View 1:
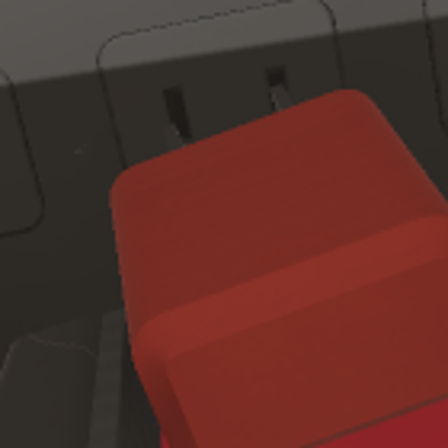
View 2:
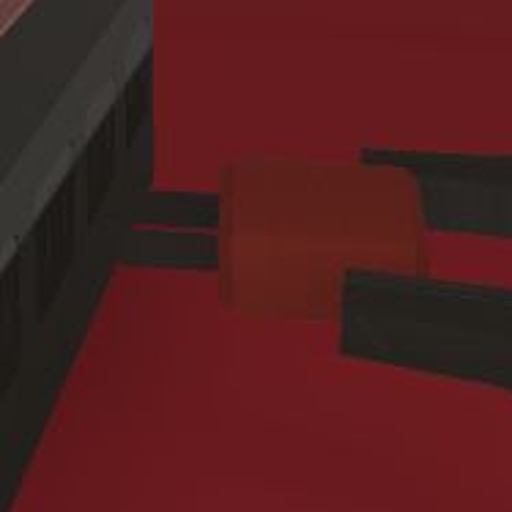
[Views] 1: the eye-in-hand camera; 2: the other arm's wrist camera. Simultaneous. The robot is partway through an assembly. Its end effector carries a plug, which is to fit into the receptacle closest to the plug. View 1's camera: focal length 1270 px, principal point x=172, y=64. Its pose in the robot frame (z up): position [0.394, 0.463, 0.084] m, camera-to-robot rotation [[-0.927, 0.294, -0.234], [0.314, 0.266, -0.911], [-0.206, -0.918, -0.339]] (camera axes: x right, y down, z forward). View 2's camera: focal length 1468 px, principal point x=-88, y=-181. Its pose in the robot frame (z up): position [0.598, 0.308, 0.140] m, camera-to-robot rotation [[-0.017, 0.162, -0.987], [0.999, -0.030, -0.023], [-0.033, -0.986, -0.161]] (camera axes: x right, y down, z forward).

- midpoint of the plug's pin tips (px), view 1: x=230, y=129
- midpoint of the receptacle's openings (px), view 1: x=228, y=105
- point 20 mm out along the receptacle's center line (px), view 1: x=238, y=175
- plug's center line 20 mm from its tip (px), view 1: x=261, y=204
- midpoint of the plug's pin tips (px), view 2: x=122, y=225
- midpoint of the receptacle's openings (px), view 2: x=55, y=228
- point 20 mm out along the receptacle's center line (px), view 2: x=168, y=241
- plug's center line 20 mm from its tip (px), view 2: x=240, y=233
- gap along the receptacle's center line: 12.0 mm
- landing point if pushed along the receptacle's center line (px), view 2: x=55, y=218
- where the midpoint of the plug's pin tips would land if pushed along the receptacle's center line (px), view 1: x=225, y=90

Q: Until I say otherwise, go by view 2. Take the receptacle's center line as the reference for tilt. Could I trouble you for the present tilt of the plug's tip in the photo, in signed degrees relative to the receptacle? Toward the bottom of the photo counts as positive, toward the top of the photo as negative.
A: +2.6°

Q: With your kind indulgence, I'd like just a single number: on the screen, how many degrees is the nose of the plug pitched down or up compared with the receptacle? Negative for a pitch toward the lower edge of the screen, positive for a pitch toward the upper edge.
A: -2.6°

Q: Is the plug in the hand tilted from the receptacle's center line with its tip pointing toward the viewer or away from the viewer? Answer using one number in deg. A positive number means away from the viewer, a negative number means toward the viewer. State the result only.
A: -4.8

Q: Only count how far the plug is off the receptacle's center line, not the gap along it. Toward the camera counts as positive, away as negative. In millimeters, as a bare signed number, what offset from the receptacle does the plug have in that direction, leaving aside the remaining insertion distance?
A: 0.9

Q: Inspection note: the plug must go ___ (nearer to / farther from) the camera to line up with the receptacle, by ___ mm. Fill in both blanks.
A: Farther from, 0.9 mm

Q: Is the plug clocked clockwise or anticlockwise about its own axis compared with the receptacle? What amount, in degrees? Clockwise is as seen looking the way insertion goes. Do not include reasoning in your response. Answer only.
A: 7.6 degrees anticlockwise

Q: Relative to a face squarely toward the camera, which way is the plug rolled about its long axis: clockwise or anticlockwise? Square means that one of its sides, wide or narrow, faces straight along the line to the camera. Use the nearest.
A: anticlockwise

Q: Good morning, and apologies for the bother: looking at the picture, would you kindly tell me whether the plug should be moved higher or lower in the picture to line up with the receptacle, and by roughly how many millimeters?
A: Lower, by 1.8 mm

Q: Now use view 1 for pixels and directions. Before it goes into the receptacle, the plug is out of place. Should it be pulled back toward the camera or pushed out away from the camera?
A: Pushed out

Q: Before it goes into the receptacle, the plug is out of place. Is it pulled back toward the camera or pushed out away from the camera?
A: Pulled back
